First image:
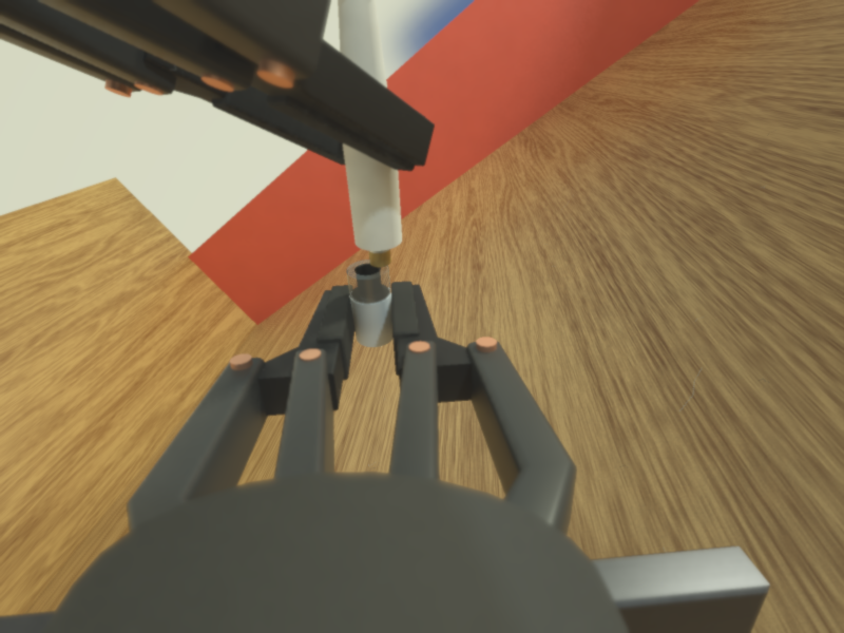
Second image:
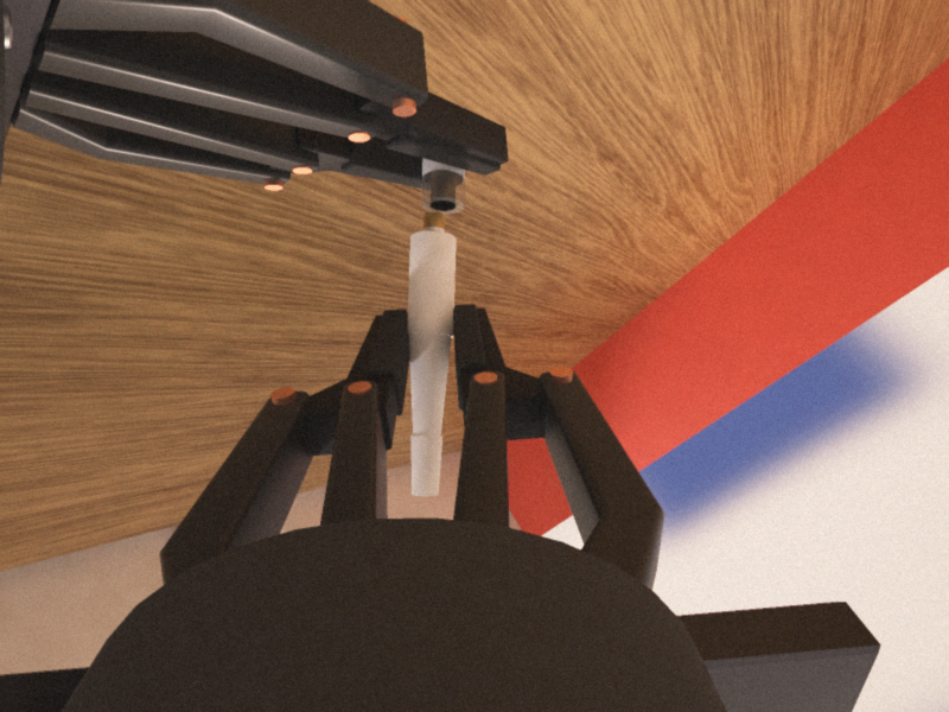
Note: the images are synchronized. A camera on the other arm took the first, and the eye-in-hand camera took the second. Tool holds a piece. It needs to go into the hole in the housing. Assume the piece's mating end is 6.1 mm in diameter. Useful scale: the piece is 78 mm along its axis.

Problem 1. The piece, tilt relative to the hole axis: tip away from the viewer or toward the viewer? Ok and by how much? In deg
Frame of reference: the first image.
0°
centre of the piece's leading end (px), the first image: (380, 262)
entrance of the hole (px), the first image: (367, 269)
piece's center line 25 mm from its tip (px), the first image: (372, 174)
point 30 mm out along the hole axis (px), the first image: (355, 162)
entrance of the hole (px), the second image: (443, 205)
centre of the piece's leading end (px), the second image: (434, 215)
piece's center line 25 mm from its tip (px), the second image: (431, 301)
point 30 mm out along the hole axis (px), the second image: (440, 311)
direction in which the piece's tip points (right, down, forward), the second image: [0.02, -0.99, 0.11]
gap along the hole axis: 1.7 mm
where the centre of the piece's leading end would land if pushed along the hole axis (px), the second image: (434, 209)
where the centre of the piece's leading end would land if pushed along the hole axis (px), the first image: (381, 267)
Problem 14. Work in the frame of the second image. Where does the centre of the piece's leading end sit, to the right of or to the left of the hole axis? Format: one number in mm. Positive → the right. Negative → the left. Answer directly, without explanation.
-2.4
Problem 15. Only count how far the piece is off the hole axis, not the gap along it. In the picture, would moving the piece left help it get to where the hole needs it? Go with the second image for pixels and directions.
No
